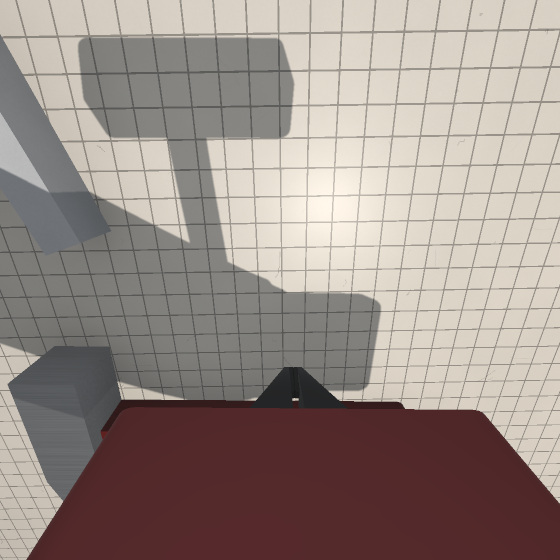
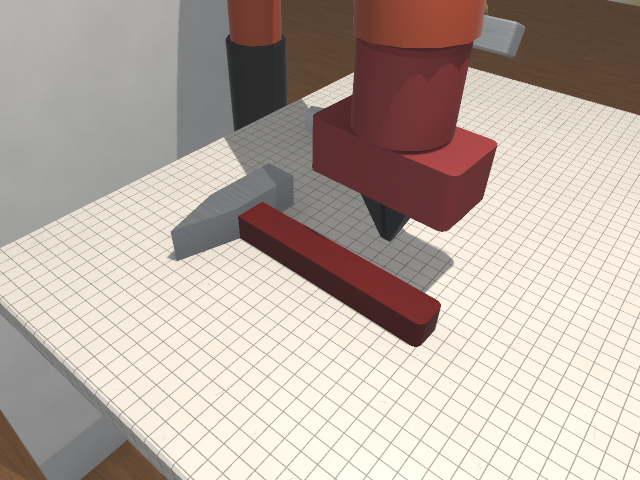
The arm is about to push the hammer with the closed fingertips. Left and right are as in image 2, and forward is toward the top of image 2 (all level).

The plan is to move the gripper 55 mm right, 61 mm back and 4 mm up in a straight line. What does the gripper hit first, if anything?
Nothing
